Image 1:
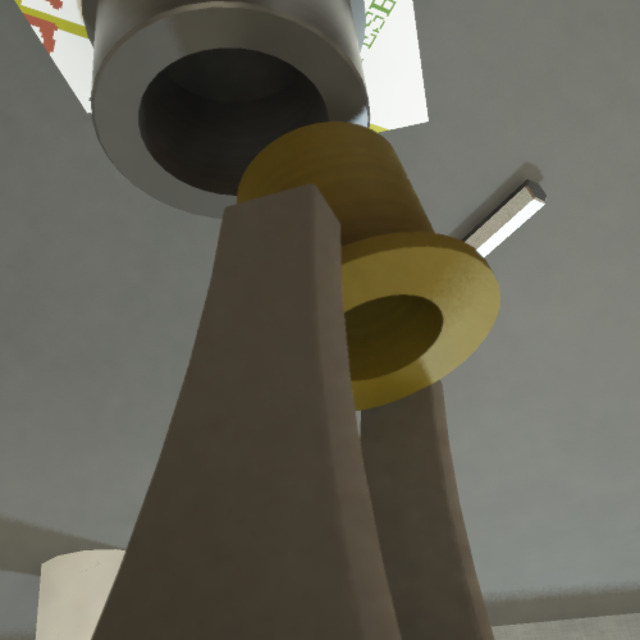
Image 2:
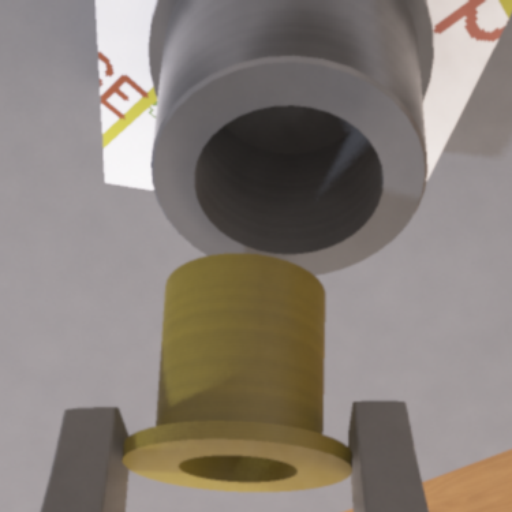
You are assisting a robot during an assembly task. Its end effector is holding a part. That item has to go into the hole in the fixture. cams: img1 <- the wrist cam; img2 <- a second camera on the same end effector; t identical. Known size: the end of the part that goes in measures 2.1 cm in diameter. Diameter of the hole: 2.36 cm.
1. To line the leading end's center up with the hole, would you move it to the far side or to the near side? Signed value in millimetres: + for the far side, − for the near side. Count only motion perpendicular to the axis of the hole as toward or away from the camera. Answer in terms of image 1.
-2
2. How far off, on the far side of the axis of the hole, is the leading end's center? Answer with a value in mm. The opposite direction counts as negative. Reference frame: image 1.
+2
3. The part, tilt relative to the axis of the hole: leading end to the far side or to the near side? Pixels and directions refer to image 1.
Far side
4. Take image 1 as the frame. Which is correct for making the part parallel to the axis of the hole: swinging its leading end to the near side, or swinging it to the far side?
Near side
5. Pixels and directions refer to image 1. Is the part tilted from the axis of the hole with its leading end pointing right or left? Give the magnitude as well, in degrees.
Left, 10°
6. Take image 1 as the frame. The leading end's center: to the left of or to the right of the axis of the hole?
Right
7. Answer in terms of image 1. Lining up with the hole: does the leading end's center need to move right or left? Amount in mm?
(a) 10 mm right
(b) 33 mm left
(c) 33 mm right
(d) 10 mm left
d
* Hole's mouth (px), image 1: (236, 129)
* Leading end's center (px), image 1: (321, 193)
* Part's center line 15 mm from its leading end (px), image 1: (356, 282)
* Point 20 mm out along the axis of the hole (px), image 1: (245, 253)
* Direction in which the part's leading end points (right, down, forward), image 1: [-0.32, -0.81, 0.50]
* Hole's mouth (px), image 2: (288, 189)
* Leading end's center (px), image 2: (245, 296)
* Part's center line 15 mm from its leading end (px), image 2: (241, 405)
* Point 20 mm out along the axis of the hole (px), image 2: (286, 323)
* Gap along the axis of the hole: 10 mm
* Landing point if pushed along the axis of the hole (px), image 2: (248, 235)
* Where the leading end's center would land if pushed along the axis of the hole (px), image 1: (313, 136)
